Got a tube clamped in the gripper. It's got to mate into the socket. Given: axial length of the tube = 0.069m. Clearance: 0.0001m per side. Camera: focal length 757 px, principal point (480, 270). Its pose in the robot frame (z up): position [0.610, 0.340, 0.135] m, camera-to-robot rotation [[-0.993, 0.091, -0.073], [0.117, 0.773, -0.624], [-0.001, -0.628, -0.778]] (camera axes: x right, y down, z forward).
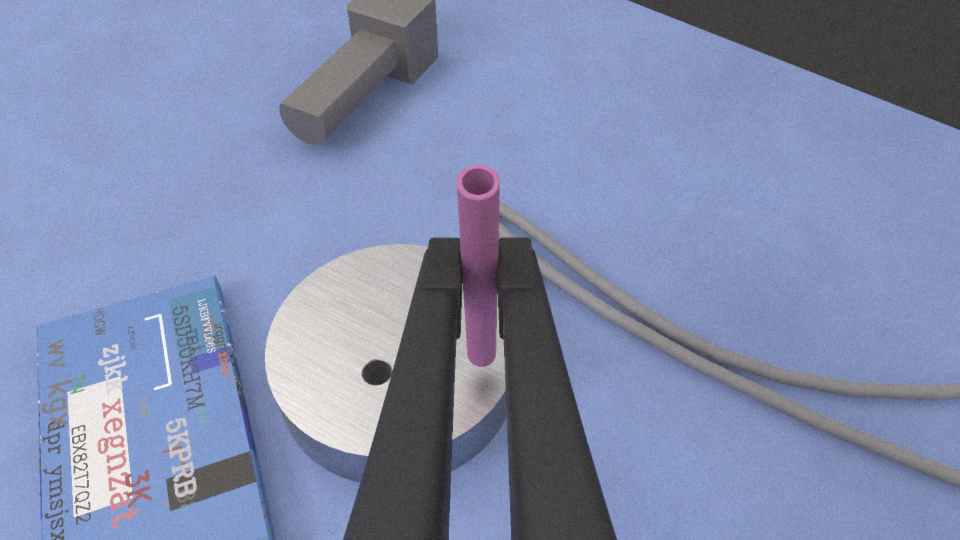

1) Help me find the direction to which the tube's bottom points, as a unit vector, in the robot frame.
[-0.03, -0.16, -0.99]
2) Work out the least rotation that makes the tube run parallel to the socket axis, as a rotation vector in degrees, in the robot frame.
[9, -2, 0]
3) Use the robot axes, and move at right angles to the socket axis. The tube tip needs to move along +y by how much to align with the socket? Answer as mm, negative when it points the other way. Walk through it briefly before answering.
Move right ≈ -25.4 mm, along [-1.00, -0.01, 0.00]
Move farther from the camera ≈ 2.7 mm, along [0.01, -1.00, 0.00]
y: -25.4 × -0.01 + 2.7 × -1.0 = -2.4 mm
Answer: -2.4
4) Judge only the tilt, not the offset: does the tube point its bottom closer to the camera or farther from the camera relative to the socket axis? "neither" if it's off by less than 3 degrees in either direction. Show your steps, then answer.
If it were straight, the tube would be seen about 33° from end-on
It's seen about 23° from end-on
Its top leans 33 - 23 = 10° closer to the camera, so its bottom points farther from the camera
Answer: farther
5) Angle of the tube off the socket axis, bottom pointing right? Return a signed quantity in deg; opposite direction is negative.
2
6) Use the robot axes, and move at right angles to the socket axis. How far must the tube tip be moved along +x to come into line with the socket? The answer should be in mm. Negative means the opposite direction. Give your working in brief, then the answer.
Move right ≈ -25.4 mm, along [-1.00, -0.01, 0.00]
Move farther from the camera ≈ 2.7 mm, along [0.01, -1.00, 0.00]
x: -25.4 × -1.0 + 2.7 × 0.01 = 25.4 mm
Answer: 25.4
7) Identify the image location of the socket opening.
(376, 371)
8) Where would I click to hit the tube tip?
(481, 353)
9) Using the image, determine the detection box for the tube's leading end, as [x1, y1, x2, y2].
[467, 340, 496, 366]
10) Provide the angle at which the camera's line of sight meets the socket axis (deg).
32 degrees
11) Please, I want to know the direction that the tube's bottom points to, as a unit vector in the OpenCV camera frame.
[0.01, 0.49, 0.87]
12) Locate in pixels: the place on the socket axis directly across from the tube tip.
(373, 355)
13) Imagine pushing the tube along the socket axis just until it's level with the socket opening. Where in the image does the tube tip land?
(481, 369)
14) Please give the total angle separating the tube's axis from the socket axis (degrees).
10 degrees
